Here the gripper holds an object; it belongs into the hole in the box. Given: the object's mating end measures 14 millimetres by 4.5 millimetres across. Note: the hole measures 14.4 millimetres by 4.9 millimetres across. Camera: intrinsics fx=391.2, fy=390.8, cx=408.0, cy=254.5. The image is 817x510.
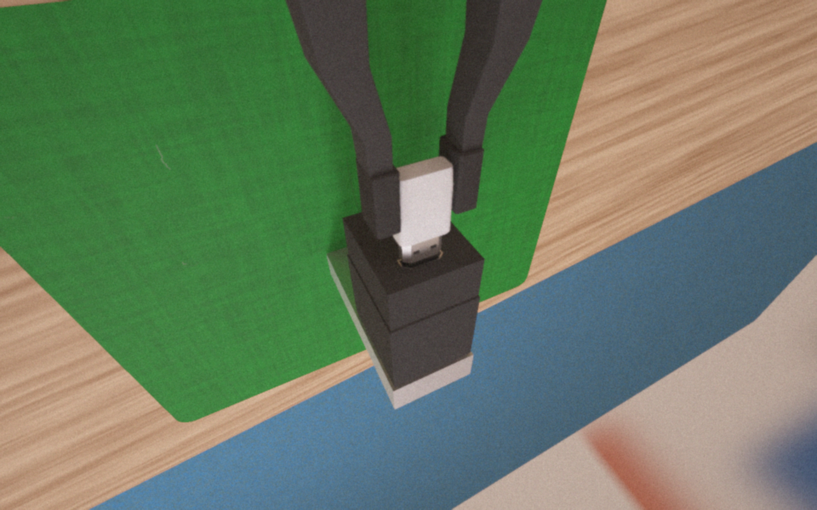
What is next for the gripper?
It's lined up and straight, so push it straight in.
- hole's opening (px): (421, 258)
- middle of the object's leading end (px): (421, 254)
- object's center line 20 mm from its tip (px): (421, 205)
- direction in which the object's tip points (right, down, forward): [0.02, 0.72, 0.70]
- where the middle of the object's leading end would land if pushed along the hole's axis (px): (421, 259)
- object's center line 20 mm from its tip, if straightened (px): (422, 205)
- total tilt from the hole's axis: 0°
